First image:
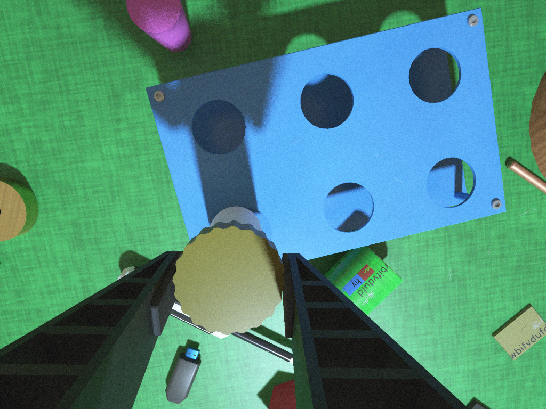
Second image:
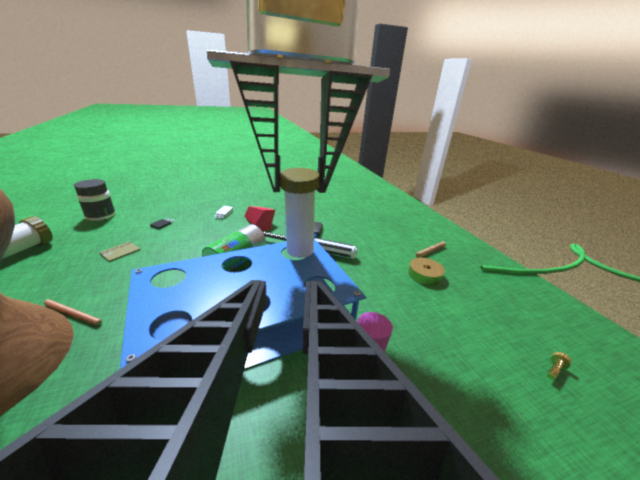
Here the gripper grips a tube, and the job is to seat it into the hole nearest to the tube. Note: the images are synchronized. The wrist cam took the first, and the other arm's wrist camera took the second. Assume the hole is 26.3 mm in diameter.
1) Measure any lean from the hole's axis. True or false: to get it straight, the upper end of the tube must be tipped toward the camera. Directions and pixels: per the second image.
False

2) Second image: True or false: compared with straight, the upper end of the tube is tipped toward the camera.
True

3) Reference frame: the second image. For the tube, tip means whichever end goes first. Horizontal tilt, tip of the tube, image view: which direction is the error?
Right

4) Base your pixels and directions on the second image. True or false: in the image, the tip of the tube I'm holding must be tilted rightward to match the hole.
False

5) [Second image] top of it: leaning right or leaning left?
left

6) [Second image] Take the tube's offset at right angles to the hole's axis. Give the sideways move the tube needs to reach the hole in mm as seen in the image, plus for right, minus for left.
-5 mm

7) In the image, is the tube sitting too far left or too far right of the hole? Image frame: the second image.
Right

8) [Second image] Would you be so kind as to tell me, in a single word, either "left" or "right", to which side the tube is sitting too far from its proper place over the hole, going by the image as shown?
right
